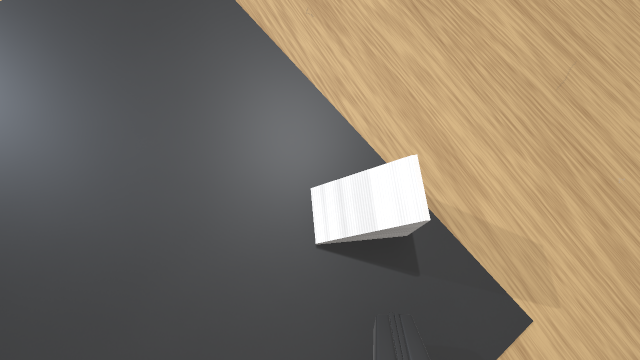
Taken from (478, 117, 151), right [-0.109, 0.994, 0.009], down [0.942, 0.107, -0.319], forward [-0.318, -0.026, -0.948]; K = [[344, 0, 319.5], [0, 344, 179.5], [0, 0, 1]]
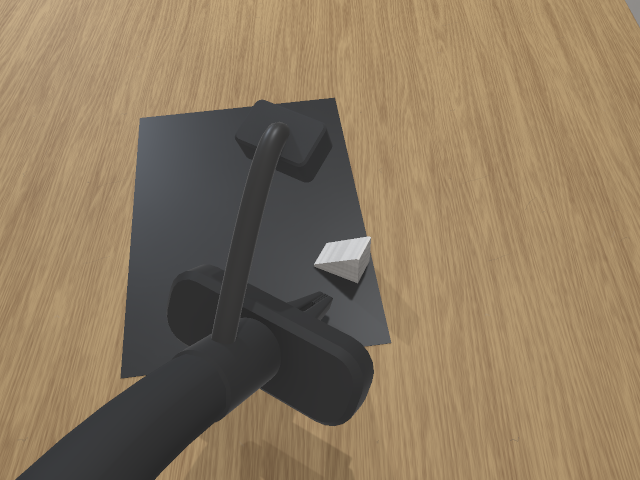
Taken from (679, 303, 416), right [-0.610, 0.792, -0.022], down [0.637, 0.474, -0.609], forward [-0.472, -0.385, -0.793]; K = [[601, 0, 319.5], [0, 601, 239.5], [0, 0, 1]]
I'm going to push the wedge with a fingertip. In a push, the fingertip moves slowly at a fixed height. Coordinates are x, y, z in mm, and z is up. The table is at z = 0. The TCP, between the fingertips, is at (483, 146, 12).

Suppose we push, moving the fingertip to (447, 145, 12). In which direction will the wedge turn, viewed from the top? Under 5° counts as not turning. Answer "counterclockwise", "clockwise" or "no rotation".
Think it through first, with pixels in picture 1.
The push goes from (391, 320) to (394, 223).
In picture 1, it goes mostly up.
The center of mass is at (374, 204).
The push's line passes right of the center of mass.
Pushing up, right of the center of mass, turns it counterclockwise.
Answer: counterclockwise
